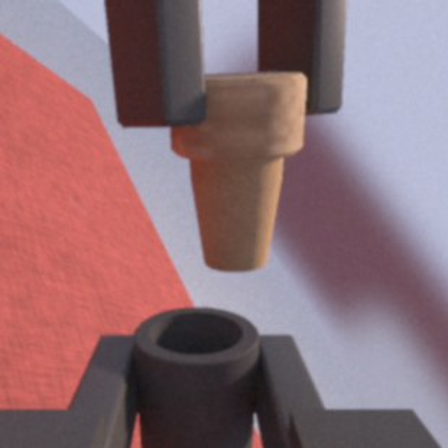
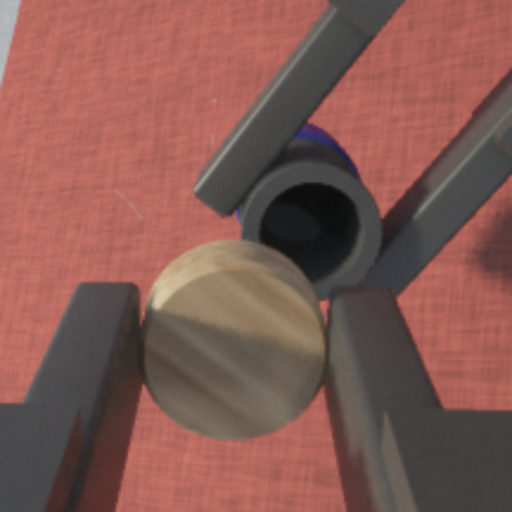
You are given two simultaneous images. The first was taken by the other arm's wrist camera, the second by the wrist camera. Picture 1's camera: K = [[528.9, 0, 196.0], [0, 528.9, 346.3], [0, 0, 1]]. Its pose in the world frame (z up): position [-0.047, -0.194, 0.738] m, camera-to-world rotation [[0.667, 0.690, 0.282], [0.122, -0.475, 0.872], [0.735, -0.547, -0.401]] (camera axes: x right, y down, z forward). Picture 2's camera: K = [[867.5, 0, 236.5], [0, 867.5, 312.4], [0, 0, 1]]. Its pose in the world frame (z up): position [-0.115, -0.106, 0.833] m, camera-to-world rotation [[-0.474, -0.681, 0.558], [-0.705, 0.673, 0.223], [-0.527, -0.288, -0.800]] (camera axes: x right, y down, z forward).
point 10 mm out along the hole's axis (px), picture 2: (315, 247)
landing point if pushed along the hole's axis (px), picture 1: (233, 305)
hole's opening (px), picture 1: (196, 332)
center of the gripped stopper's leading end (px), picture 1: (235, 260)
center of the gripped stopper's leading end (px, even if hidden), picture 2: (228, 279)
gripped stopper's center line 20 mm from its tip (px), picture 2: (231, 313)
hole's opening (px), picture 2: (311, 235)
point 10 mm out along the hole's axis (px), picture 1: (196, 290)
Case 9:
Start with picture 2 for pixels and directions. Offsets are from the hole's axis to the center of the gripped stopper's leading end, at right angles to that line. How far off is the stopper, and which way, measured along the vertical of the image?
5.9 mm toward the bottom
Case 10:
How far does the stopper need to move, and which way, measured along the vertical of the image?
5.9 mm toward the top
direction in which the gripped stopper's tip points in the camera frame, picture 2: [-0.03, -0.32, 0.95]
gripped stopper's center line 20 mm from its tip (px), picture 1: (235, 175)
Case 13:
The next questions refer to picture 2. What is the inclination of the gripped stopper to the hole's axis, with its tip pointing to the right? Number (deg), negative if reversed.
-2.0
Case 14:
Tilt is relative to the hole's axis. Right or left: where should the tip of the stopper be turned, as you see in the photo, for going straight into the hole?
right
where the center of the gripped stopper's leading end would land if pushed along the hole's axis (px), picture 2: (228, 263)
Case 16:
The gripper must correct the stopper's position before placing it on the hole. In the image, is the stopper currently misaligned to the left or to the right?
To the left
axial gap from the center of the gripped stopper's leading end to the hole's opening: 11.6 mm
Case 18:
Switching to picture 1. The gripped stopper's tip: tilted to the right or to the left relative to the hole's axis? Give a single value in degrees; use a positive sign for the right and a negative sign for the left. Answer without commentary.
1.7
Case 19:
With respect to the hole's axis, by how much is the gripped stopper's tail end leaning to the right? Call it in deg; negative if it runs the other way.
-1.7
